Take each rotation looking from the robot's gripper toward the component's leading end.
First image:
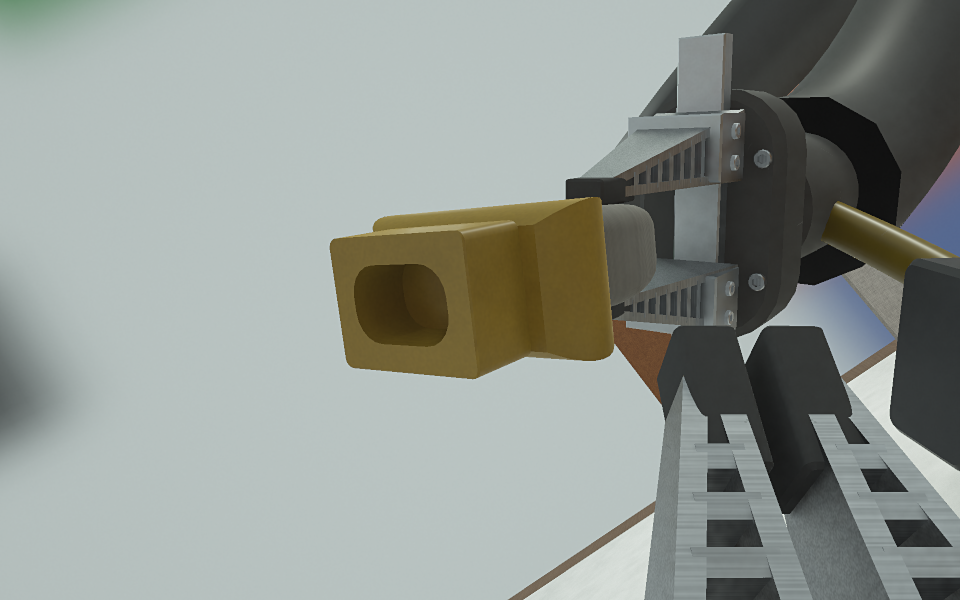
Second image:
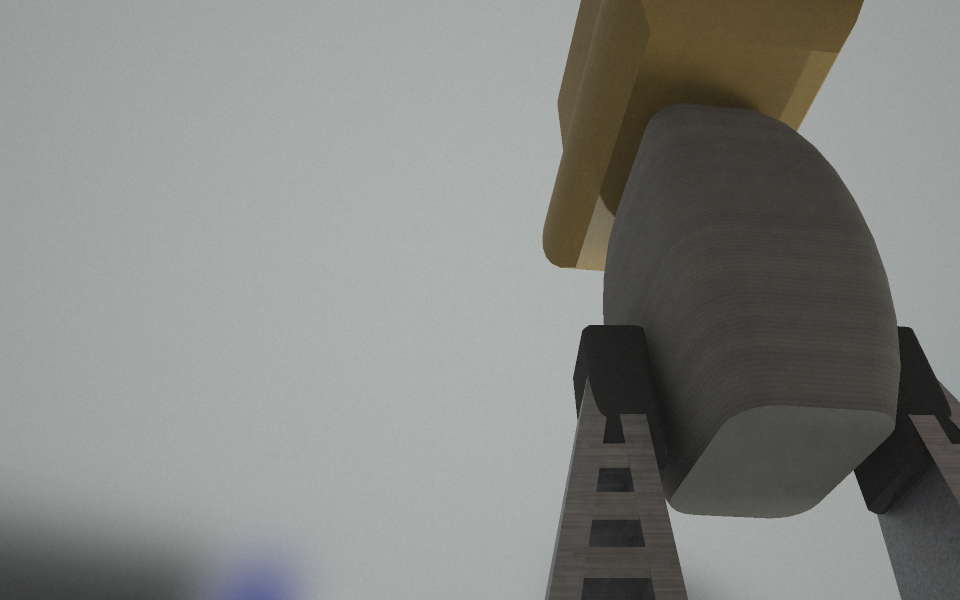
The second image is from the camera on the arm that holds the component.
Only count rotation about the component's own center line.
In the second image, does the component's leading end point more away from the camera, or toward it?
Away
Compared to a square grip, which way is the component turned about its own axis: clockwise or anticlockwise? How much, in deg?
Clockwise, 6°
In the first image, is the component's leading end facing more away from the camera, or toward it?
Toward
